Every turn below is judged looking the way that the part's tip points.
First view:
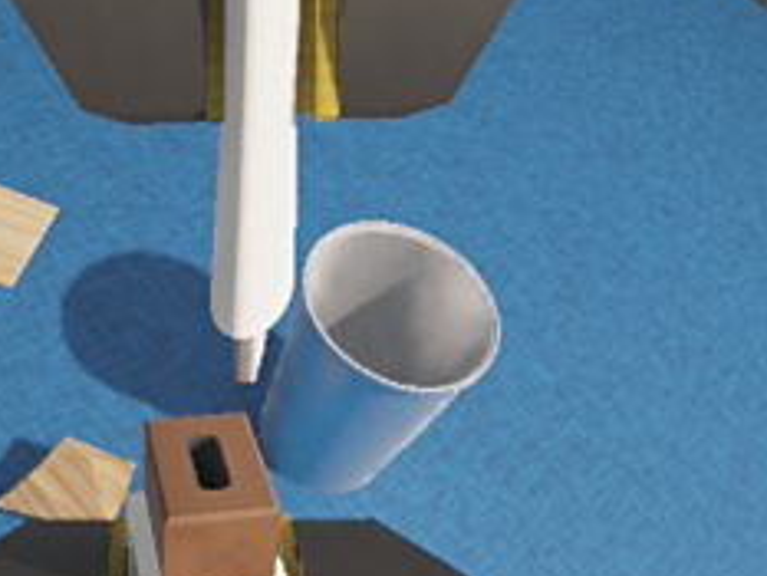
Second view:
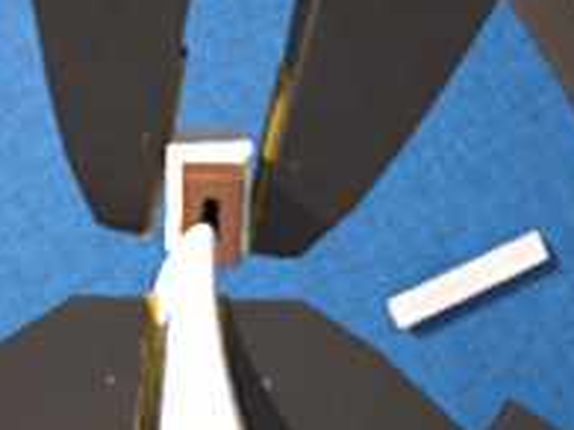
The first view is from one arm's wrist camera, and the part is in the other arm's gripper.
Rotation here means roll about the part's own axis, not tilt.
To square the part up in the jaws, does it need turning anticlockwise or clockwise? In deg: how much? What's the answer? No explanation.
anticlockwise, 21 degrees
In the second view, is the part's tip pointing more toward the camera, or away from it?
away
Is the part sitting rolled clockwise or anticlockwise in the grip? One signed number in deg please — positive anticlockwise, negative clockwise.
-21
